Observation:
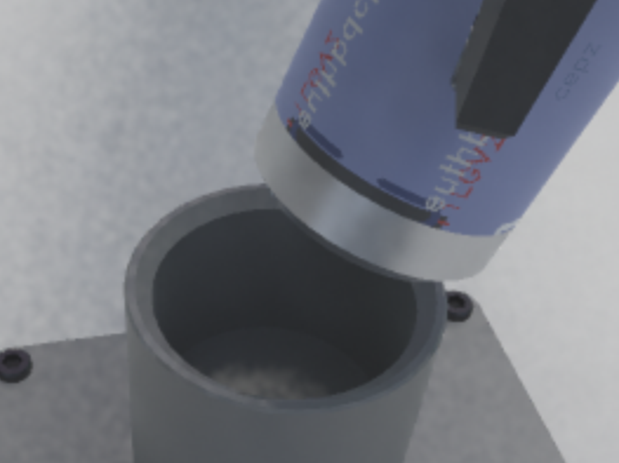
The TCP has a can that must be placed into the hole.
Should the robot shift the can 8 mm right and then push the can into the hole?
No. That move goes the wrong way. Swing the can's upper end 18 degrees left and 11 degrees to the near side, pivoting on its lower end. Shift the can 8 mm left. Then push it straight in.

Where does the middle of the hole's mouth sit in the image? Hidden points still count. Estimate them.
x=285, y=283

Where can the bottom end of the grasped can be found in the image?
x=365, y=208

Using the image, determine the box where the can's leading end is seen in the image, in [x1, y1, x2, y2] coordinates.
[264, 143, 464, 282]

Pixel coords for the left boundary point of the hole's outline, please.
x=154, y=263

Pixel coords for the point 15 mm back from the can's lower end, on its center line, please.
x=433, y=92

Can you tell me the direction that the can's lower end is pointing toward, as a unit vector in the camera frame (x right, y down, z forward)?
[-0.36, 0.72, 0.59]

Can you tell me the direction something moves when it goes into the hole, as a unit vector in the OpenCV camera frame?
[-0.02, 0.68, 0.73]

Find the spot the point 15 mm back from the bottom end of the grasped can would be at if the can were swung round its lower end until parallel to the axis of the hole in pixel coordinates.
x=387, y=93

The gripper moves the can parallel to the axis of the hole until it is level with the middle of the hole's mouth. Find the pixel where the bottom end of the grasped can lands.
x=349, y=292

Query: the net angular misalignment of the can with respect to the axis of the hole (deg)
21
